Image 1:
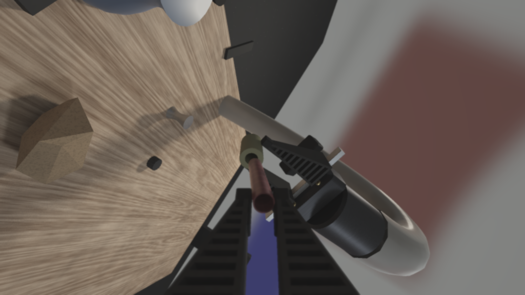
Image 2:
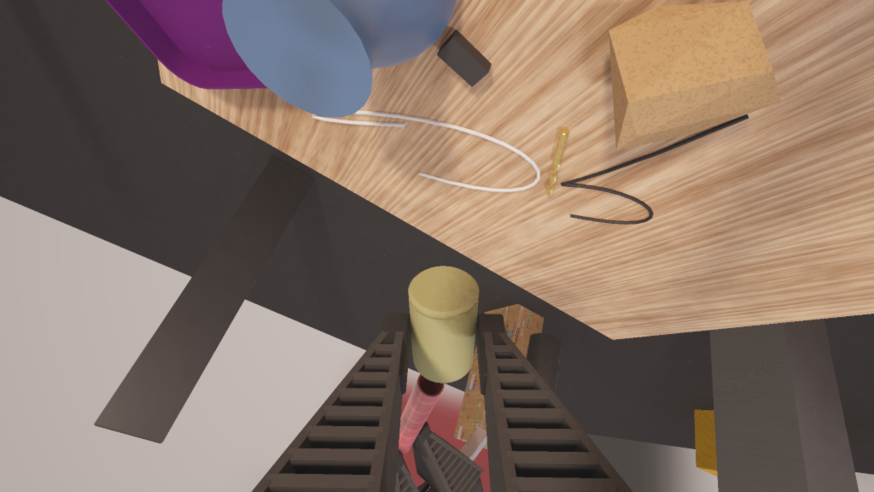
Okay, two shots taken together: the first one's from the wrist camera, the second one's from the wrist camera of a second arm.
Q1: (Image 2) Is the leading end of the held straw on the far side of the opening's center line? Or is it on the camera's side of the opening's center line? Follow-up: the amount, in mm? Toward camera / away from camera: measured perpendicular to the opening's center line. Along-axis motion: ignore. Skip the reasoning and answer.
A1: 0 mm
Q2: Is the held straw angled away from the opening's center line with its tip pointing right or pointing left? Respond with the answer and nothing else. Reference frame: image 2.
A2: Right
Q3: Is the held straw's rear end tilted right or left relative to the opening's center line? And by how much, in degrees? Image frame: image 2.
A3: Left, 13°
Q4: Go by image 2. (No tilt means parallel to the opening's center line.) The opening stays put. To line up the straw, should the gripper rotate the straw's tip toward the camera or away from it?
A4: Rotate the tip 8° away from the camera.
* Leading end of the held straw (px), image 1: (255, 164)
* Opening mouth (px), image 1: (251, 158)
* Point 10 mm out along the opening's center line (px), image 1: (251, 164)
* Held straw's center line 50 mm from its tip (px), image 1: (259, 185)
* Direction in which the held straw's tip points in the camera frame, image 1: [-0.09, -0.17, 0.98]
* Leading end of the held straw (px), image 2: (430, 382)
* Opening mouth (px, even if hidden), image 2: (443, 356)
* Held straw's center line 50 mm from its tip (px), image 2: (408, 428)
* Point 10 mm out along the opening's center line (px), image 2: (443, 373)
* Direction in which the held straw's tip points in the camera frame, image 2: [0.22, -0.68, -0.70]
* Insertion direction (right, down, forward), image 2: [-0.01, -0.79, -0.61]
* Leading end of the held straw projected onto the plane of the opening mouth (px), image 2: (430, 356)
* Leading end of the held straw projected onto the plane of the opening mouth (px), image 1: (254, 155)
